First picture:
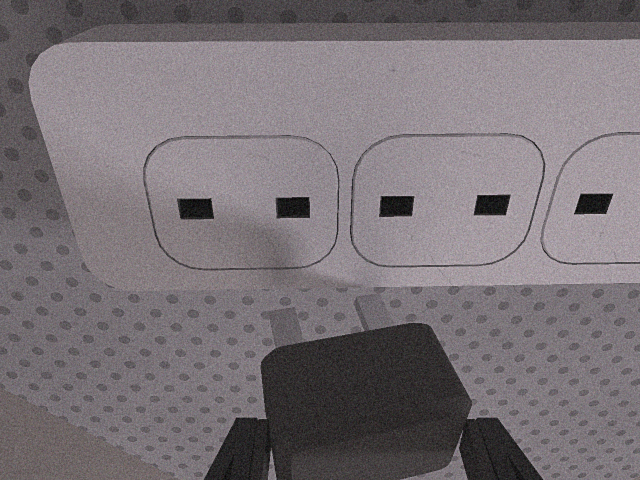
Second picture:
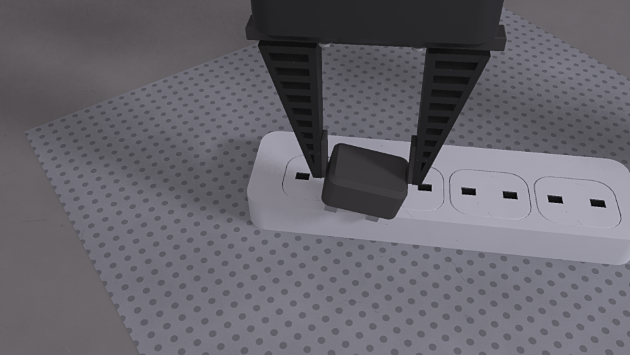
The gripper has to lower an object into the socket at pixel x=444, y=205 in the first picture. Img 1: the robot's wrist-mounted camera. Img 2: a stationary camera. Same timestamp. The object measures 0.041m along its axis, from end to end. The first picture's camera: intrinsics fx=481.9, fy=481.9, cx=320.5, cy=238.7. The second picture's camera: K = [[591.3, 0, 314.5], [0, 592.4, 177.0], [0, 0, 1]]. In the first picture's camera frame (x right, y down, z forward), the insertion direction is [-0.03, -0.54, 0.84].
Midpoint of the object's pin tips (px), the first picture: [325, 305]
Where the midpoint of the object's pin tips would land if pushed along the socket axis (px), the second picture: [350, 217]
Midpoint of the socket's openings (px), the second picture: [404, 185]
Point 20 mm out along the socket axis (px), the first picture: [469, 255]
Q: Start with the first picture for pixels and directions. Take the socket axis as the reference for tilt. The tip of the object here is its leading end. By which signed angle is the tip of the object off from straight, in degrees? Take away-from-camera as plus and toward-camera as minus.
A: -9°
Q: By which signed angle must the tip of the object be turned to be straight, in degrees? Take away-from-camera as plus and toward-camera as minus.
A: +9°
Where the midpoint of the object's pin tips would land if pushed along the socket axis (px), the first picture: [324, 297]
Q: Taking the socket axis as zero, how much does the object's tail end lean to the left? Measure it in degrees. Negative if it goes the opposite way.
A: -10
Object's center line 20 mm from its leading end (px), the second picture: [360, 192]
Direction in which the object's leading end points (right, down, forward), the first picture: [-0.24, -0.61, 0.76]
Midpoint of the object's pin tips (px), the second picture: [350, 213]
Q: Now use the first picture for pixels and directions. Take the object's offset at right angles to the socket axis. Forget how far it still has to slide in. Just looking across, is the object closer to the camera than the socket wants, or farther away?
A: farther away
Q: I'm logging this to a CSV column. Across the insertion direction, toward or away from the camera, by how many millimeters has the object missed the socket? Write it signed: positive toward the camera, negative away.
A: -18.7
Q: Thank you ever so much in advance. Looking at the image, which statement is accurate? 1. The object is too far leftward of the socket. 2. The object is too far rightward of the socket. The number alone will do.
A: 1
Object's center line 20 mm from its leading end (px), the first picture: [347, 370]
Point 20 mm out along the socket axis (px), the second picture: [408, 159]
